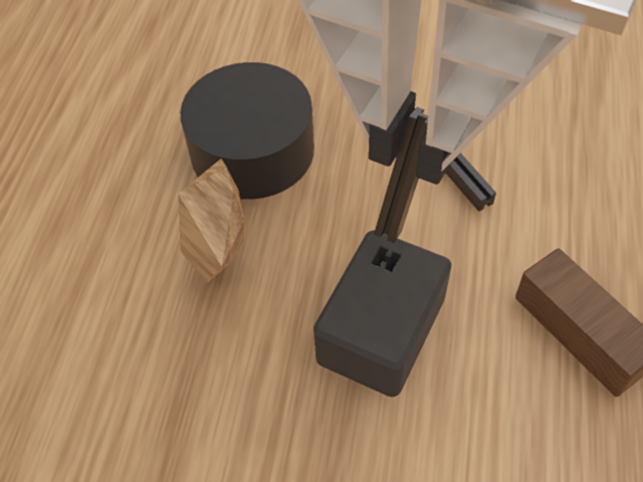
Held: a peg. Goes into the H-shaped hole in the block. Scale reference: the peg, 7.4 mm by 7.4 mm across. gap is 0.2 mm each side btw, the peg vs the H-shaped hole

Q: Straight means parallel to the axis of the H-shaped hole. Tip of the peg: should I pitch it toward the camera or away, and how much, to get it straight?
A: Away, 16°
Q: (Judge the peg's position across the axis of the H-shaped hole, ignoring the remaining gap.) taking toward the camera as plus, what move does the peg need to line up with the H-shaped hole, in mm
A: +1.5 mm
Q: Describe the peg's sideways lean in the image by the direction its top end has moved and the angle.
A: Right, 10°
